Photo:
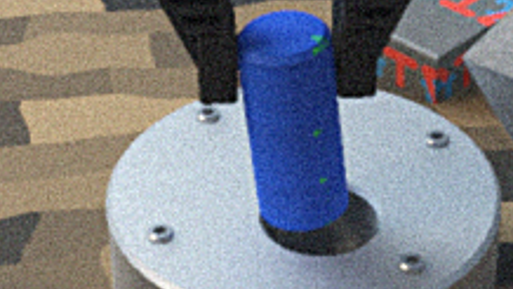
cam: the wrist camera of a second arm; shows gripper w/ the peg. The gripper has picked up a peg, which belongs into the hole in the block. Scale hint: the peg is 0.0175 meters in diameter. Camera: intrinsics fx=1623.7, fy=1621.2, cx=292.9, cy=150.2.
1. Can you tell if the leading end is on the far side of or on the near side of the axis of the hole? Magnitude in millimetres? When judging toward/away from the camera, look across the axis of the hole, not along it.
0.6 mm to the far side
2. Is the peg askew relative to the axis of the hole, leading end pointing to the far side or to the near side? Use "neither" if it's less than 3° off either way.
neither
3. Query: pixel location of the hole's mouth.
(321, 216)
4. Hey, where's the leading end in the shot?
(304, 206)
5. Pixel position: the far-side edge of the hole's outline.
(321, 181)
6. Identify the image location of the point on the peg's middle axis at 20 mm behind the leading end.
(293, 123)
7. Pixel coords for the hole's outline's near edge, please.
(321, 253)
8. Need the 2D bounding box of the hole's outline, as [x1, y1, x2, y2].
[264, 181, 378, 253]
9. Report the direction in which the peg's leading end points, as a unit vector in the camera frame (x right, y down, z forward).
[0.10, 0.80, 0.59]
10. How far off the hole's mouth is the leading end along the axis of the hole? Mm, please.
2.0 mm
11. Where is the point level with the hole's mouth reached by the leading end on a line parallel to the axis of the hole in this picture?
(304, 214)
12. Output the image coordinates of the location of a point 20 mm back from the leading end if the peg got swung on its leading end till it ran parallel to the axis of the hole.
(304, 122)
